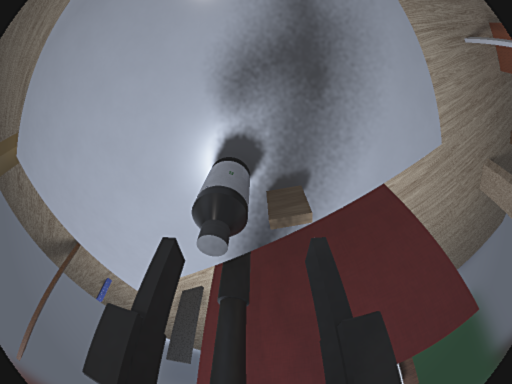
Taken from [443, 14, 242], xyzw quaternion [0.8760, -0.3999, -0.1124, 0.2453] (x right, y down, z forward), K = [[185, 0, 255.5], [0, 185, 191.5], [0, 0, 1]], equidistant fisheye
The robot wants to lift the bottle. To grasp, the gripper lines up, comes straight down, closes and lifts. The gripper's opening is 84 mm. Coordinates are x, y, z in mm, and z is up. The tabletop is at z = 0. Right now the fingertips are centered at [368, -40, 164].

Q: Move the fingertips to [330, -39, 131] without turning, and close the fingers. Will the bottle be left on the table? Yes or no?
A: No

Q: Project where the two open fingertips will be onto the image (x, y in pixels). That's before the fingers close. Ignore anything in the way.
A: [174, 240] and [265, 243]

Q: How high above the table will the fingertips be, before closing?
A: 131 mm

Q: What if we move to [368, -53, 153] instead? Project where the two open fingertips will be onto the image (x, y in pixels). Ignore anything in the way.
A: [201, 246] and [315, 245]

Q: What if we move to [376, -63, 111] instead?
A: [225, 212] and [317, 210]

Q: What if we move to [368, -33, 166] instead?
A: [171, 245] and [301, 247]

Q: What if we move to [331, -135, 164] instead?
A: [253, 307] and [333, 300]

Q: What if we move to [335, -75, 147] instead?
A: [205, 270] and [299, 269]

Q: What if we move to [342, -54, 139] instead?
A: [191, 248] and [287, 249]

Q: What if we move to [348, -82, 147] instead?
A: [219, 267] and [314, 264]

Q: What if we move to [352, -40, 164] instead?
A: [172, 258] and [289, 261]
